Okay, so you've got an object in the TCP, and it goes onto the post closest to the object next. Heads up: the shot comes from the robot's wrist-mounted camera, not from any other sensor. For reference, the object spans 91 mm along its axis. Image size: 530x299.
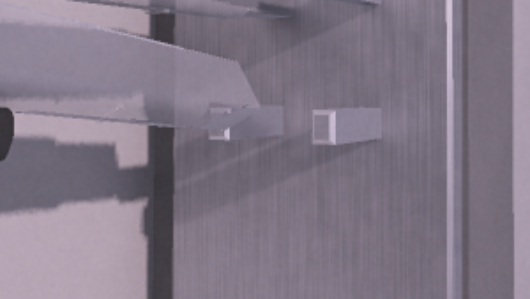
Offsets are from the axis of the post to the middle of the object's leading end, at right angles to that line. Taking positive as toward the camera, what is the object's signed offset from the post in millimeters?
+5.2 mm
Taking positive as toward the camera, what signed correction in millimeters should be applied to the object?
-5.2 mm
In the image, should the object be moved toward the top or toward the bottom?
Bottom
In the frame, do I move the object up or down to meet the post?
down
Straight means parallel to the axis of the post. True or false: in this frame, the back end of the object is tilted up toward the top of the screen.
True
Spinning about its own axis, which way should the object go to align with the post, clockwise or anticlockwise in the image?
It should go clockwise.
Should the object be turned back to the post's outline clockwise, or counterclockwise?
clockwise
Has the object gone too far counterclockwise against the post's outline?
Yes
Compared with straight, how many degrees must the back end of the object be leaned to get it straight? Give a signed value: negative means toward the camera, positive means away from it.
+3.8°
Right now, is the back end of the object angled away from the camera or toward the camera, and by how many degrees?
Toward the camera, 3.8 degrees
